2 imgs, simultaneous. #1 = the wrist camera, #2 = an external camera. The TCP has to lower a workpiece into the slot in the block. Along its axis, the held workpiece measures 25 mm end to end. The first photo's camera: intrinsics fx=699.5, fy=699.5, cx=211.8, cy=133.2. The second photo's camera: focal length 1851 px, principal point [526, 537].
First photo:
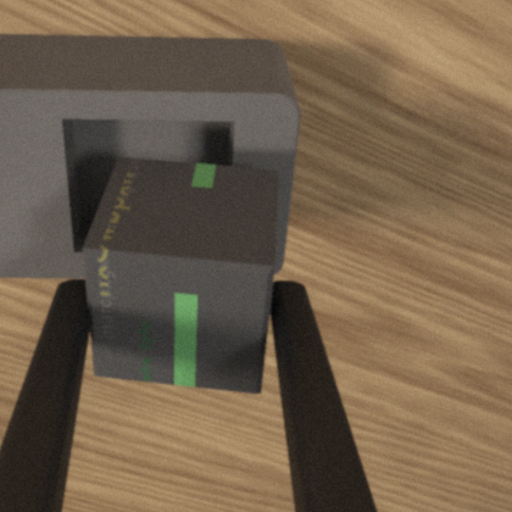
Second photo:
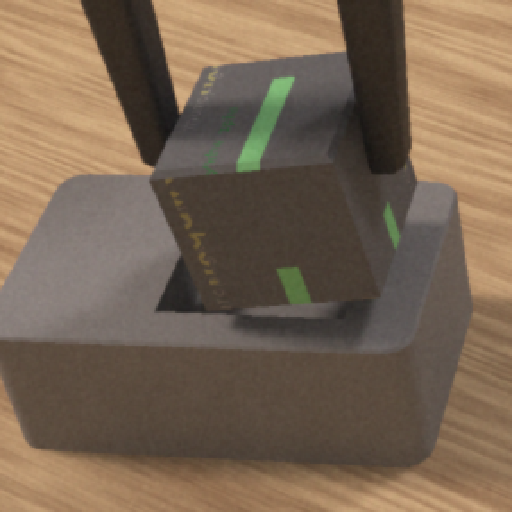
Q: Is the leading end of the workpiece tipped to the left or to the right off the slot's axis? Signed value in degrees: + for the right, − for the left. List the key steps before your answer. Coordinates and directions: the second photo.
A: Leading end at [315, 249]
20 mm back along its center line: [273, 137]
If it were straight, that would be at [291, 135]
The difference has a component of 18.1 px to the left
At about 7.15 px/mm, that's 18.1 / 7.15 = 2.5 mm
Its tail end leans asin(2.5 / 20) = 7° that way, so its leading end points to the right
Answer: 7

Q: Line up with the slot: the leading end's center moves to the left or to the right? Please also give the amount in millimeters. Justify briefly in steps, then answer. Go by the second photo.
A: Leading end at [315, 249], slot at [272, 253]
Gap along the axis ≈ 4.2 mm
Pushed straight in, it lands at [320, 272]
Its miss has a component of 42.6 px to the right
Scale that way ≈ 6.66 px/mm
Offset = 42.6 / 6.66 = 6.4 mm
Answer: 6.4 mm left

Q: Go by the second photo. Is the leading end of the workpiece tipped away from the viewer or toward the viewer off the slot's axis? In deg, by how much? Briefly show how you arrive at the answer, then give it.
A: Leading end at [315, 249]
20 mm back along its center line: [273, 137]
If it were straight, that would be at [291, 135]
The difference has a component of 2.8 px away from the viewer
At about 3.96 px/mm, that's 2.8 / 3.96 = 0.7 mm
Its tail end leans asin(0.7 / 20) = 2° that way, so its leading end points toward the viewer
Answer: 2° toward

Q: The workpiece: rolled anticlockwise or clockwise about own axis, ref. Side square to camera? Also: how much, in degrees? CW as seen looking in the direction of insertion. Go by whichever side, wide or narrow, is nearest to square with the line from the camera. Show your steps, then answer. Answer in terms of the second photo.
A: Across its leading end, its midline runs from [237, 256] to [395, 242]
Square to the camera, that would run from [235, 278] to [395, 220]
So it's rolled about 26° clockwise
Answer: 26° clockwise

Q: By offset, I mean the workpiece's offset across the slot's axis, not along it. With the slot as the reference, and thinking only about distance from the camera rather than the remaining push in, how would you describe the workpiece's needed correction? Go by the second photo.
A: Further from the camera

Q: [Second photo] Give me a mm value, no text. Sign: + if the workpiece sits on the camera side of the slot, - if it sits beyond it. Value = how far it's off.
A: 6.9
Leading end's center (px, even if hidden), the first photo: [197, 223]
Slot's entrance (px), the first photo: [150, 190]
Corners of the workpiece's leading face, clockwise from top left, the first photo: [124, 158], [273, 171], [262, 282], [129, 269]
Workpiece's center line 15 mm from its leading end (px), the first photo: [185, 282]
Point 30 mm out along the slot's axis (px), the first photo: [139, 314]
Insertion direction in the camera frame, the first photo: [-0.03, -0.52, 0.85]
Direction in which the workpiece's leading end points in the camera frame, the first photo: [0.10, -0.52, 0.84]
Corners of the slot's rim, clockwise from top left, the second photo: [207, 194], [385, 198], [343, 318], [153, 312]
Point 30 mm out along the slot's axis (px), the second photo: [232, 83]
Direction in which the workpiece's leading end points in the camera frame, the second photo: [0.22, 0.68, 0.70]
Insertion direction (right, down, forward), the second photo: [0.09, 0.69, 0.72]
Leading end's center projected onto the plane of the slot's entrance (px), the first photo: [196, 208]
